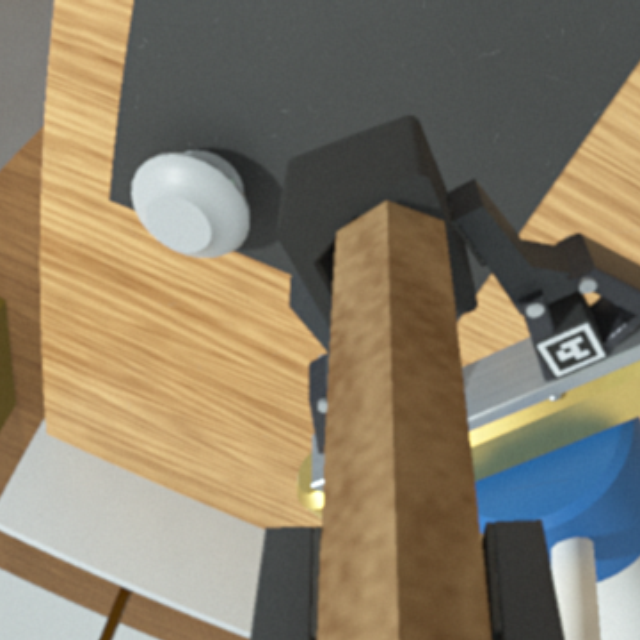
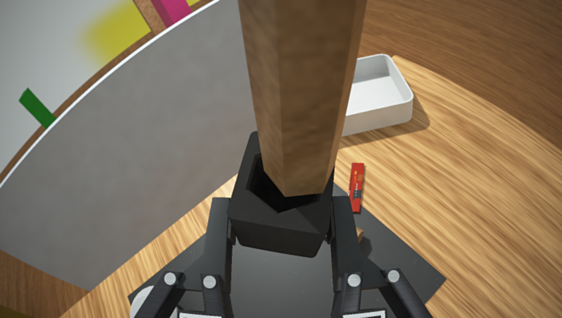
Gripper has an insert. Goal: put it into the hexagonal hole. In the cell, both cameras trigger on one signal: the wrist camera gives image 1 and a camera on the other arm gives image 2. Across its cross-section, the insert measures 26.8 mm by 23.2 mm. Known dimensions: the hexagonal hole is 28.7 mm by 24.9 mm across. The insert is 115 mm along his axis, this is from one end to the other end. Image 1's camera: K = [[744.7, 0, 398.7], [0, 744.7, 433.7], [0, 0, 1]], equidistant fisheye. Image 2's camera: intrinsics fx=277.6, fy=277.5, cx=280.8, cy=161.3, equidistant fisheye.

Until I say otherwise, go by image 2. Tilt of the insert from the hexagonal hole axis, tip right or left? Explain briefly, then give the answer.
Tip at (299, 167)
50 mm back along its center line: (303, 53)
If it were straight, that would be at (312, 50)
The difference has a component of 8.8 px left
At about 4.26 px/mm, that's 8.8 / 4.26 = 2.1 mm
Its tail end leans asin(2.1 / 50) = 2° that way, so its tip points right
Answer: Right
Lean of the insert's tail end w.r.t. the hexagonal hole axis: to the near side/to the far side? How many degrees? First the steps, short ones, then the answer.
Tip at (299, 167)
50 mm back along its center line: (303, 53)
If it were straight, that would be at (312, 50)
The difference has a component of 3.4 px to the near side
At about 2.25 px/mm, that's 3.4 / 2.25 = 1.5 mm
Its tail end leans asin(1.5 / 50) = 2° that way, so its tip points to the far side
Answer: 2° to the near side
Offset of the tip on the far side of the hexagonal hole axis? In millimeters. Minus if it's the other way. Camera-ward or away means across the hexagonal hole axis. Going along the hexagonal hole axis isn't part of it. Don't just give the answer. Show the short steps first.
Image 2: tip at (299, 167), hexagonal hole at (285, 177)
Image 1: tip at (393, 251), hexagonal hole at (381, 269)
Let g be the gap along the axis, d the offset away from image 2's camera, and s the offset to the right in image 2
s ≈ 4.9 mm
In image 2 it looks 3.9 mm out along the axis: 0.52 g + 0.85 d - 0.04 s = 3.9
In image 1 it looks -3.9 mm out along the axis: 0.58 g - 0.75 d - 0.33 s = -3.9
Solving: g = 1.3 mm, d = 4.0 mm
Answer: 4.0
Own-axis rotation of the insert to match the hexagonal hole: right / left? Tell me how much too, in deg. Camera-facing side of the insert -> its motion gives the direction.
15° right
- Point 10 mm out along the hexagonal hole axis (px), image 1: (382, 296)
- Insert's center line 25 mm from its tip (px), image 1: (396, 326)
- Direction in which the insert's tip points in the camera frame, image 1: [-0.03, -0.77, 0.64]
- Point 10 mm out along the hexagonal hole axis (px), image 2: (286, 161)
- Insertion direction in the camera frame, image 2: [-0.01, 0.56, 0.83]
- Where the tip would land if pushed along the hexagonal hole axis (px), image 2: (299, 168)
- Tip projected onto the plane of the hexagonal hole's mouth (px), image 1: (393, 248)
